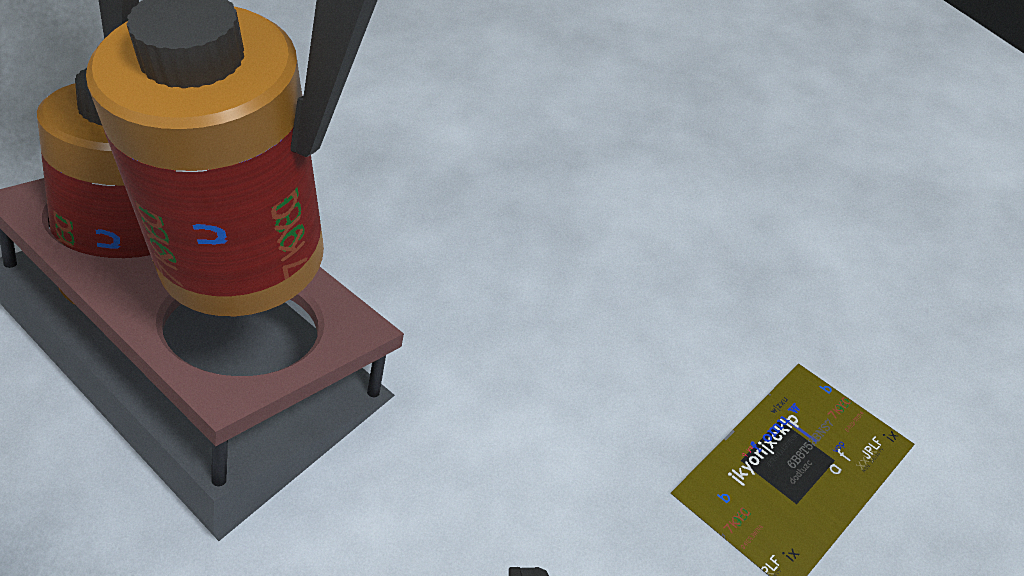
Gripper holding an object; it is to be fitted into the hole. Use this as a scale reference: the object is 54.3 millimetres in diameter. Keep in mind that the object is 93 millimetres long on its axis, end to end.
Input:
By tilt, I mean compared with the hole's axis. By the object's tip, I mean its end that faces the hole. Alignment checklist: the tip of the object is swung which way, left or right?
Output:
right
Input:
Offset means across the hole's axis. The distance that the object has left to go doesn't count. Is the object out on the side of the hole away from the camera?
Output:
No
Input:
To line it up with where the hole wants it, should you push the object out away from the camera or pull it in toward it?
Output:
Push out
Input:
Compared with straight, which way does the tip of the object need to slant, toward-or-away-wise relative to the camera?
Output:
Toward the camera
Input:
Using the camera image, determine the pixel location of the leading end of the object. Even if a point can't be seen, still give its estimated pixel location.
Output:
(242, 256)
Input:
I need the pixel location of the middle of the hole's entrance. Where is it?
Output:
(242, 319)
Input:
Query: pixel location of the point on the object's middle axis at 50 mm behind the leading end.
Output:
(214, 143)
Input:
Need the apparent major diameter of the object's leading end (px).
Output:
154 px
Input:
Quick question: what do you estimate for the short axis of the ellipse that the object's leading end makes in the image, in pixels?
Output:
109 px
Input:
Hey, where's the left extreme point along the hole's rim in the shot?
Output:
(162, 317)
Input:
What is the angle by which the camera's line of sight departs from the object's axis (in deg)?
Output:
43 deg
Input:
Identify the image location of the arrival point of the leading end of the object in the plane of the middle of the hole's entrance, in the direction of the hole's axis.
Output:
(239, 334)
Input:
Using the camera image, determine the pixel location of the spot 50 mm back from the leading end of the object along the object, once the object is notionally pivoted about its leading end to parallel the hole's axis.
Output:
(247, 124)
